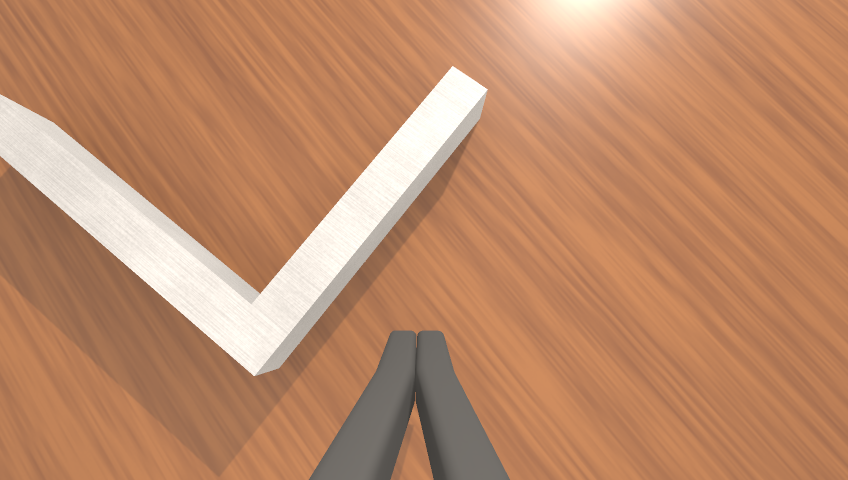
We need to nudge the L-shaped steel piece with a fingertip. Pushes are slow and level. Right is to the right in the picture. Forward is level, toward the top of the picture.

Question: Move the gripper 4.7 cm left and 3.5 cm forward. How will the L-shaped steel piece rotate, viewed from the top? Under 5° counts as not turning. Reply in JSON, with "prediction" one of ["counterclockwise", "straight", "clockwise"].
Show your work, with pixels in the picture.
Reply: The push goes from (416, 349) to (267, 233).
In the picture, it goes mostly left.
The center of mass is at (245, 217). Projected to the push's height, it's at (239, 213).
The push's line passes through the center of mass.
Pushing left, through the center of mass, slides it with almost no turn.
Answer: {"prediction": "straight"}
